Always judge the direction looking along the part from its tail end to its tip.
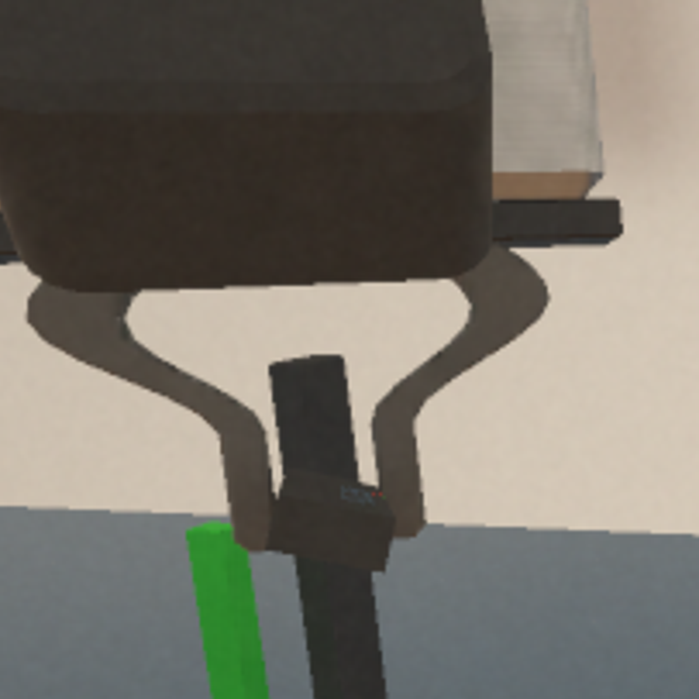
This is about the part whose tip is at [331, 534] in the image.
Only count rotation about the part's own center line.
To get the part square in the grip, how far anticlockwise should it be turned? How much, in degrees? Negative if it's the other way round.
-18
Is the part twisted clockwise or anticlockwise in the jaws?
Anticlockwise
